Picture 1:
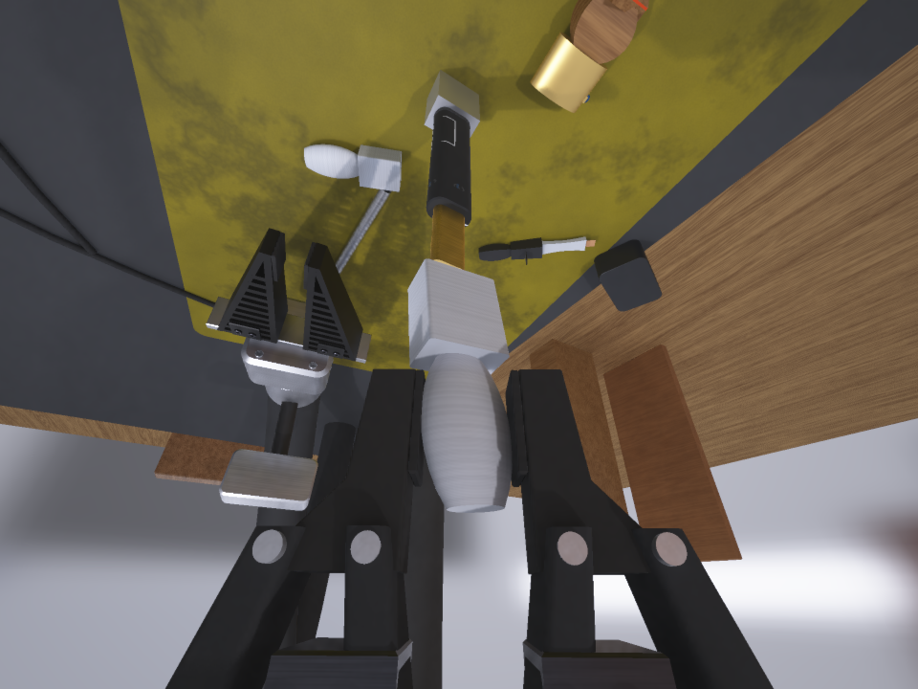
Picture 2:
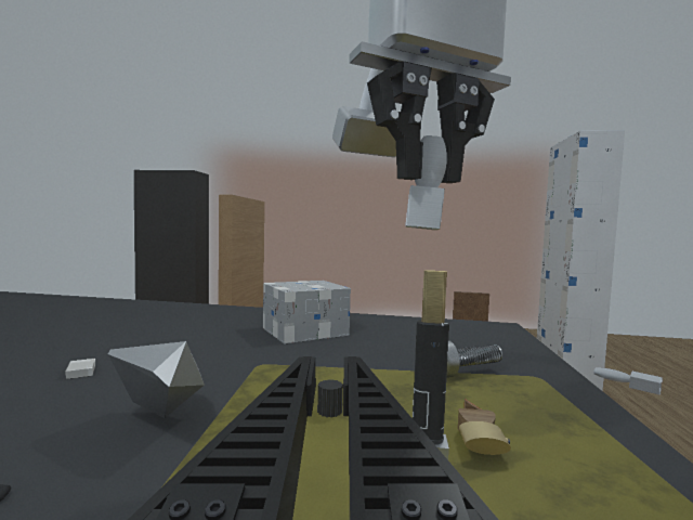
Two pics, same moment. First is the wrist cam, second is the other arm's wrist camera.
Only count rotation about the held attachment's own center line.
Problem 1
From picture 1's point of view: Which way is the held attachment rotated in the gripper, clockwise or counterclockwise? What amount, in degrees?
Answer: 28 degrees clockwise

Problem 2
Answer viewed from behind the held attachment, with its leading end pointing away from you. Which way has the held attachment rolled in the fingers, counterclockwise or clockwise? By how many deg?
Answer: 28 degrees clockwise
